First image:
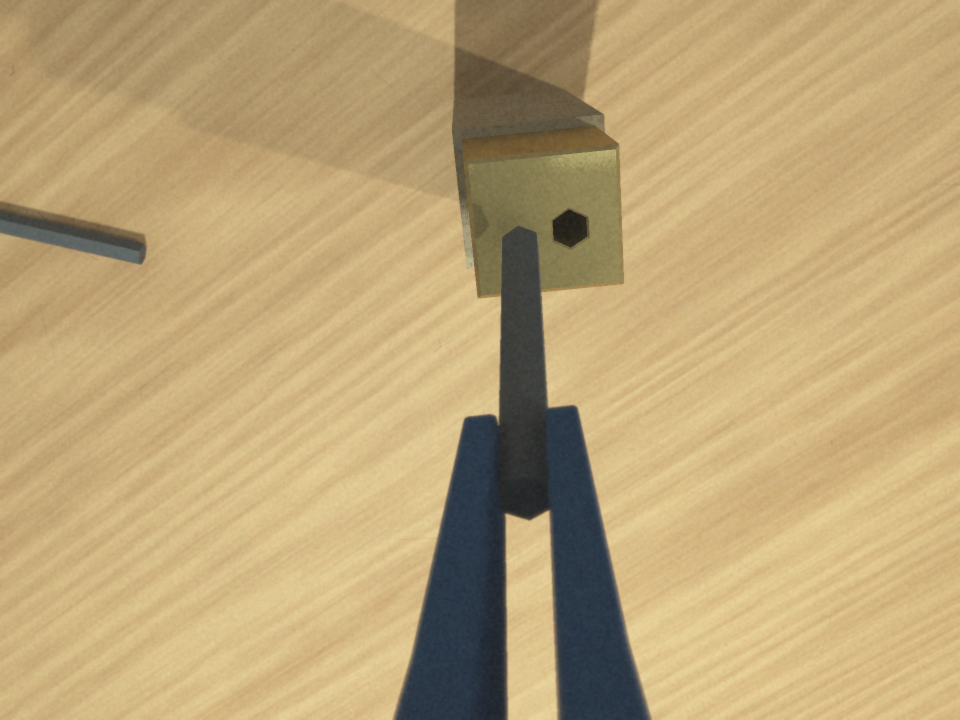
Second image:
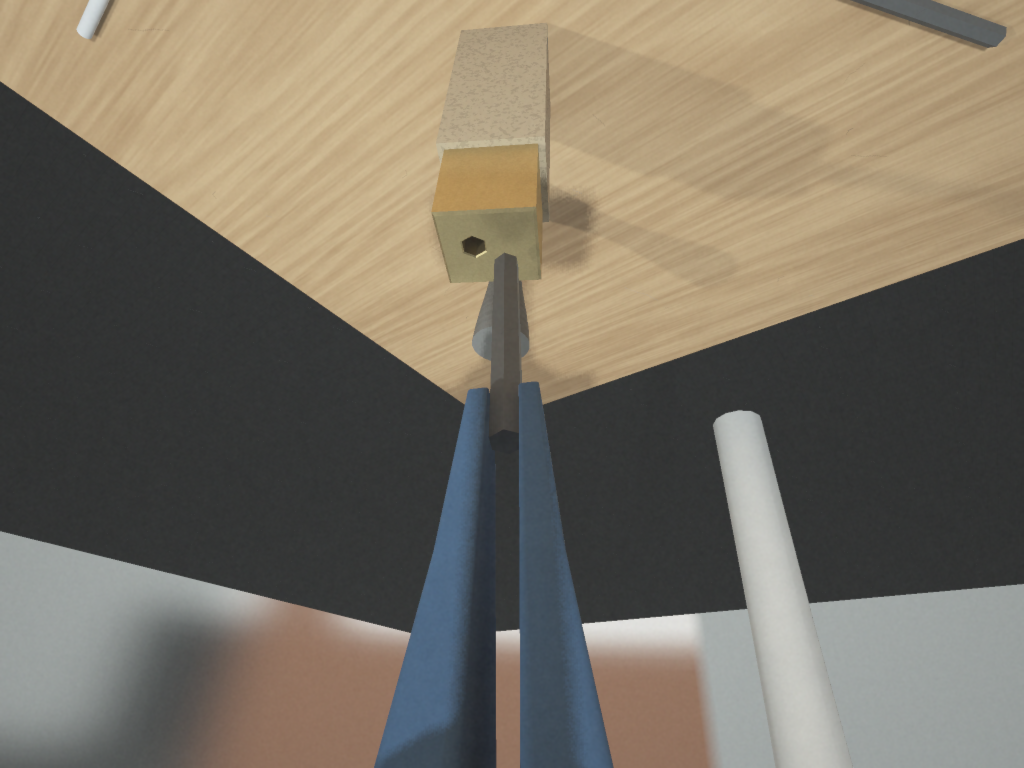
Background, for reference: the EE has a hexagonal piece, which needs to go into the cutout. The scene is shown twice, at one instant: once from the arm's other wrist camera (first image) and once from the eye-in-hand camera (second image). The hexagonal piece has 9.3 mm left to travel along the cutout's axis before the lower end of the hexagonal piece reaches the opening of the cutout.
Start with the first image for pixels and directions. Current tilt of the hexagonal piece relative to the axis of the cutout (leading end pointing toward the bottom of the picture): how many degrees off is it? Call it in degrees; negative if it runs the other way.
-13
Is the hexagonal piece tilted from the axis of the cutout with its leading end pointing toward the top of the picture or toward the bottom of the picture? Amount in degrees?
up, 13 degrees
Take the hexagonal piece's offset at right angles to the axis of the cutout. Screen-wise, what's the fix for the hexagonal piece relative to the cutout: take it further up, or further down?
Take it further up on the screen.
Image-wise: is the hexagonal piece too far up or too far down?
Too far down
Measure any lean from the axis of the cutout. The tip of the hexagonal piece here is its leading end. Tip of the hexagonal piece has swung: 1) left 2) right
2
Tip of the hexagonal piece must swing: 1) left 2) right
1
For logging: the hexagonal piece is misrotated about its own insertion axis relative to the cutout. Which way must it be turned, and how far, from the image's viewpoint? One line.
clockwise 4 degrees
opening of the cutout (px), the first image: x=570, y=229
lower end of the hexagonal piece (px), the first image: x=520, y=243
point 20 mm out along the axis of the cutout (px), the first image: x=581, y=250
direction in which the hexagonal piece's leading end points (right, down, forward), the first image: [0.03, -0.57, 0.82]
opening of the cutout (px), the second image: x=473, y=247
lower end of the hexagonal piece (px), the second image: x=506, y=263
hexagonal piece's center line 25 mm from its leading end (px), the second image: x=506, y=304
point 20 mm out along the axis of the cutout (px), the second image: x=468, y=287
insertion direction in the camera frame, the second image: [0.05, -0.82, 0.57]
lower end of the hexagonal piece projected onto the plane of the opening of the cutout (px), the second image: x=507, y=245
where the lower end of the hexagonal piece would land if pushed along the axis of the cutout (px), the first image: x=518, y=233
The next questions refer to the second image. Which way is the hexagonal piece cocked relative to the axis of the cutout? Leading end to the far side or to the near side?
far side
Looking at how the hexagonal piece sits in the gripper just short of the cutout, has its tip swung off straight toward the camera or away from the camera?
Its tip has swung 13° away from the camera.
